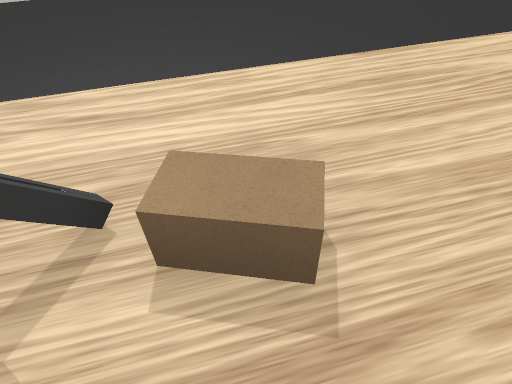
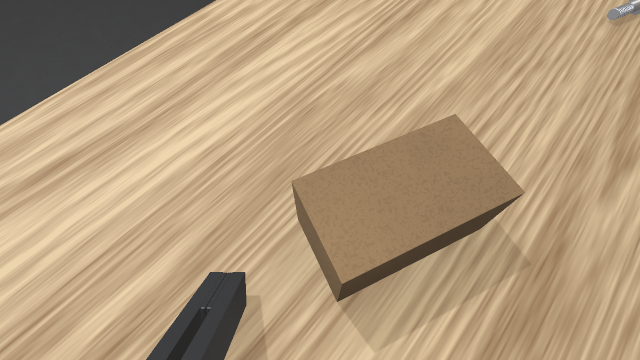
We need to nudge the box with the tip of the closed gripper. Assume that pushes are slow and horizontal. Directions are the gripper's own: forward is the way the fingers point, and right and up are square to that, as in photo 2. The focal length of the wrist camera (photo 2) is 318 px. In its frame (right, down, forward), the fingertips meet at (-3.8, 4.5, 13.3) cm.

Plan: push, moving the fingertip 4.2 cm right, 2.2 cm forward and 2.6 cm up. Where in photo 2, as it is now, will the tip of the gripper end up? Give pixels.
(328, 213)

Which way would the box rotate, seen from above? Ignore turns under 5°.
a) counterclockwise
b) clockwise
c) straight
b

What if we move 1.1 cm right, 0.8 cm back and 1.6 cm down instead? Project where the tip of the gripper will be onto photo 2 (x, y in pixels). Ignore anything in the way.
(252, 335)

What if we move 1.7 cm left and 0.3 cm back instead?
(185, 291)

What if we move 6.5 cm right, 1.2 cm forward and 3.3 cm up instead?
(382, 203)

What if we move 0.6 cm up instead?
(227, 274)

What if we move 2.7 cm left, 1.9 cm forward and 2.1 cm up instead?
(179, 224)
